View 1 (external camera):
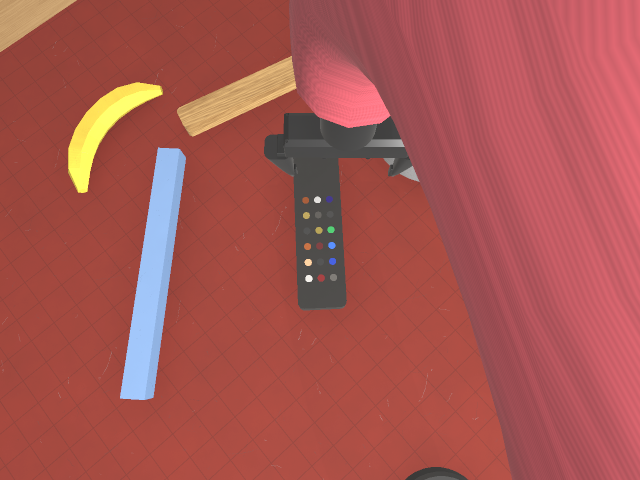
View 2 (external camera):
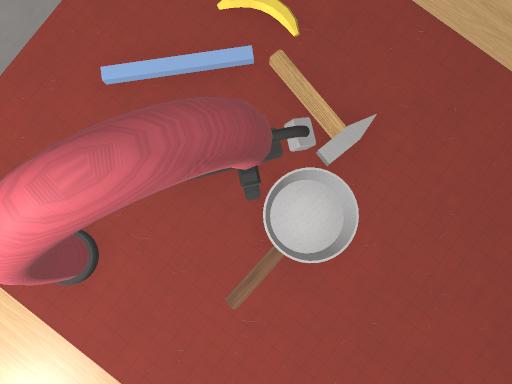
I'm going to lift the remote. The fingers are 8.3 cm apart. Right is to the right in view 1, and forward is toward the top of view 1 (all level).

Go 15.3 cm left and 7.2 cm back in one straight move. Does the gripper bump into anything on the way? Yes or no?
No
